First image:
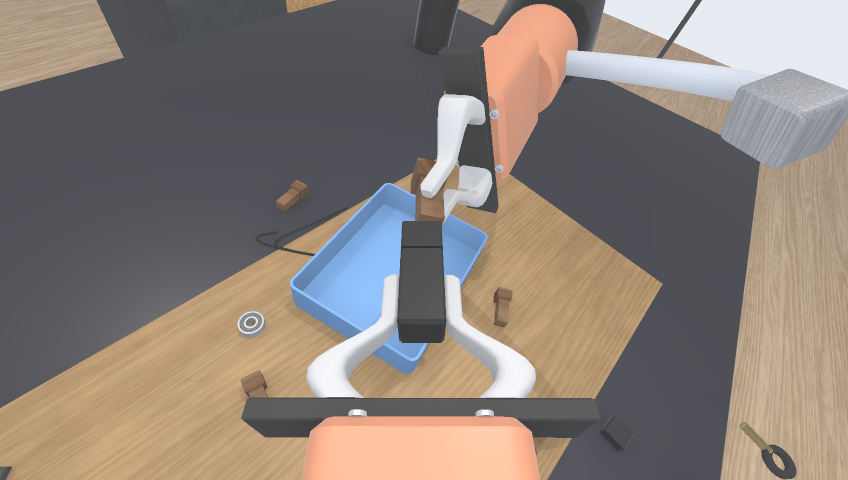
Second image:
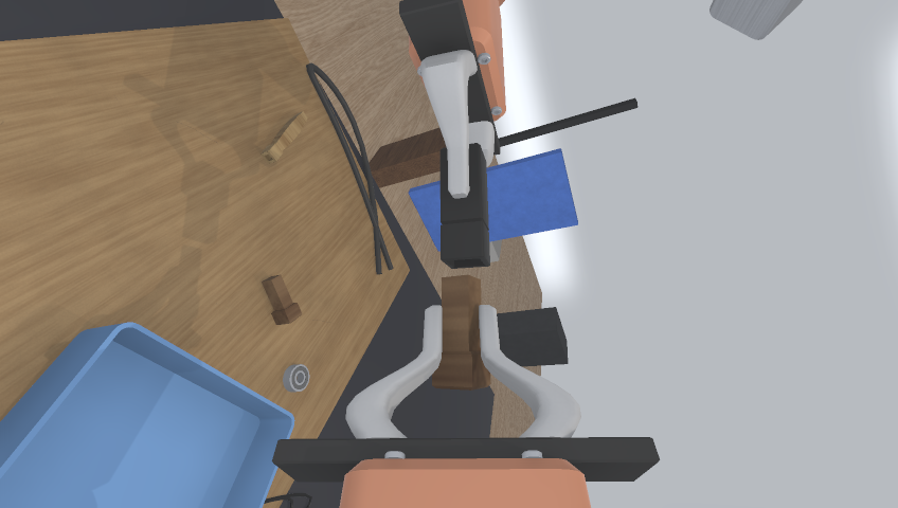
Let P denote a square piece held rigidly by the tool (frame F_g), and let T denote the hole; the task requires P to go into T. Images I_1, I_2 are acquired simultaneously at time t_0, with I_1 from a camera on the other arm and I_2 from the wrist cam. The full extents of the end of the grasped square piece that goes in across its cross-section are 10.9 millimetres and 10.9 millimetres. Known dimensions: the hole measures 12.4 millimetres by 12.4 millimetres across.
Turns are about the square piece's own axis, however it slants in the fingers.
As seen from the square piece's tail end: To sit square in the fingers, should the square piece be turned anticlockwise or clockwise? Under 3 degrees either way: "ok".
Clockwise

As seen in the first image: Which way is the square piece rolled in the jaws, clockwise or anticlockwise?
Clockwise

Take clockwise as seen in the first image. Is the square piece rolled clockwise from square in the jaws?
Yes

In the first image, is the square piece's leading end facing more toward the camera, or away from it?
Toward

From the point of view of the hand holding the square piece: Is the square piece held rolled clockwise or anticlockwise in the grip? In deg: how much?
Anticlockwise, 27 degrees
